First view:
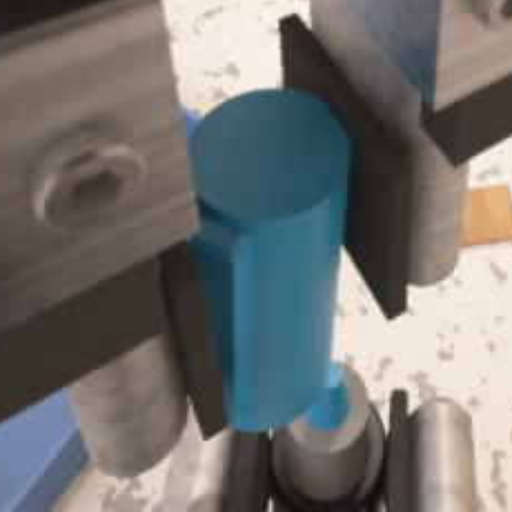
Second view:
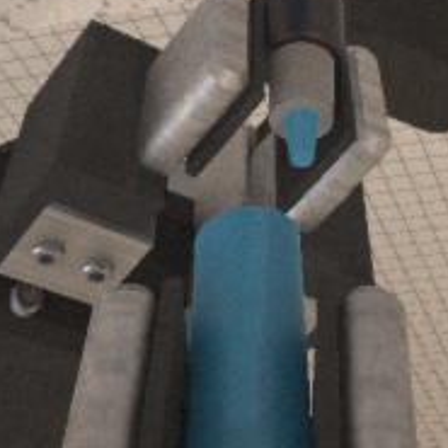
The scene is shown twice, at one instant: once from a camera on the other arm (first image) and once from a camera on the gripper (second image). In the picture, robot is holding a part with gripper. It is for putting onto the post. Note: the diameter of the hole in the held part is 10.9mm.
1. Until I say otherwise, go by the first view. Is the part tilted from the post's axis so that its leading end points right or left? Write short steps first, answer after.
Leading end at (264, 356)
20 mm back along its center line: (267, 218)
If it were straight, that would be at (254, 225)
The difference has a component of 13.7 px right
At about 12.16 px/mm, that's 13.7 / 12.16 = 1.1 mm
Its rear end leans asin(1.1 / 20) = 3° that way, so its leading end points left
Answer: left
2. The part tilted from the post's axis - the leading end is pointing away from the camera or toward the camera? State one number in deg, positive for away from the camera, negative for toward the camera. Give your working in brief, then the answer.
Leading end at (264, 356)
20 mm back along its center line: (267, 218)
If it were straight, that would be at (254, 225)
The difference has a component of 5.0 px away from the camera
At about 10.84 px/mm, that's 5.0 / 10.84 = 0.5 mm
Its rear end leans asin(0.5 / 20) = 1° that way, so its leading end points toward the camera
Answer: -1
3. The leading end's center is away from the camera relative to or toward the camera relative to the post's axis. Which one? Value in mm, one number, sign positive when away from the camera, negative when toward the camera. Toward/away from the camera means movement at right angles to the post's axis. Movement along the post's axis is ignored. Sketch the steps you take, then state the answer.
The first view: leading end at (264, 356), post at (327, 374)
The second view: leading end at (247, 237), post at (301, 160)
Let g be the gap along the axis, d the offset away from the first view's camera, and s the offset to the right in the first view
s ≈ -6.2 mm
In the first view it looks 1.8 mm out along the axis: 0.44 g + 0.89 d + 0.06 s = 1.8
In the second view it looks 8.3 mm out along the axis: 0.82 g - 0.52 d + 0.24 s = 8.3
Solving: g = 10.3 mm, d = -2.6 mm
Answer: -2.6
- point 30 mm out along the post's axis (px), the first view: (326, 190)
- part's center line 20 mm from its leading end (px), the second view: (249, 433)
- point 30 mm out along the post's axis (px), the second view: (304, 429)
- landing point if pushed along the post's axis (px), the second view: (251, 160)
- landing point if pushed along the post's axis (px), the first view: (268, 411)
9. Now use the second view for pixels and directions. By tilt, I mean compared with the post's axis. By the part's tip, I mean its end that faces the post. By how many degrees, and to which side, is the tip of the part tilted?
3° to the left
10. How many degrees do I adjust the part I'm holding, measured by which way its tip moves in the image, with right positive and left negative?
3°
